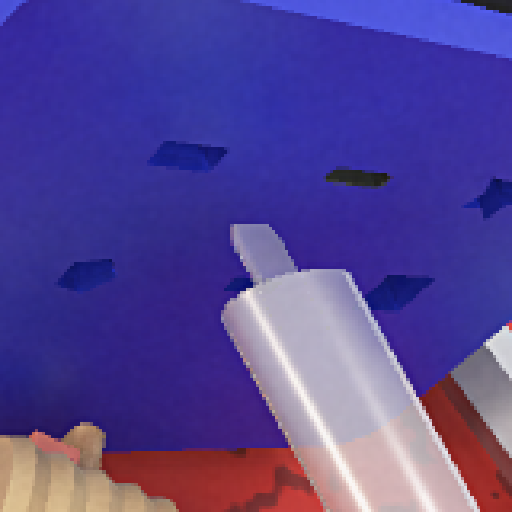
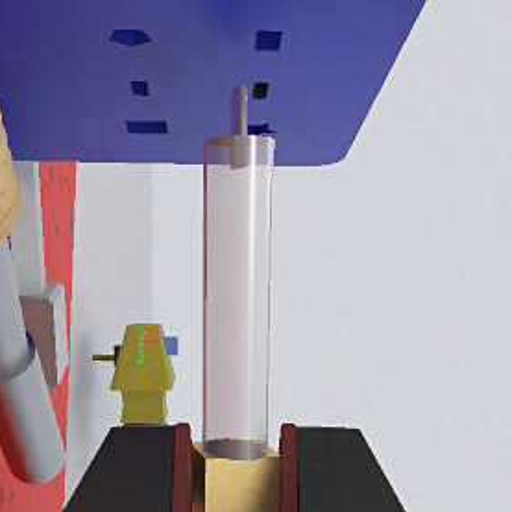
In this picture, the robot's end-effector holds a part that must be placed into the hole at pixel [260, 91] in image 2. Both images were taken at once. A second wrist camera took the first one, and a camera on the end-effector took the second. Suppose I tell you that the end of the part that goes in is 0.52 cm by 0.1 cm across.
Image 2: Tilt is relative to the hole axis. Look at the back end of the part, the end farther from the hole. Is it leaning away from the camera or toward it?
Away

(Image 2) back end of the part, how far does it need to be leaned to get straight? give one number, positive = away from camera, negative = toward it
-11.0°

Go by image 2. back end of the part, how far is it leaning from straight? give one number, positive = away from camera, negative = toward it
+11.0°

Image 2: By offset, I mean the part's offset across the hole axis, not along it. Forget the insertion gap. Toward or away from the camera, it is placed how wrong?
Too much toward the camera

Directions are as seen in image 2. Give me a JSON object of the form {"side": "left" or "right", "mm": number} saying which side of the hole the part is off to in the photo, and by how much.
{"side": "left", "mm": 2.6}

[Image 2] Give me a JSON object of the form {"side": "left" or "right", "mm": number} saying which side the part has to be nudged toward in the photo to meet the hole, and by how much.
{"side": "right", "mm": 2.6}
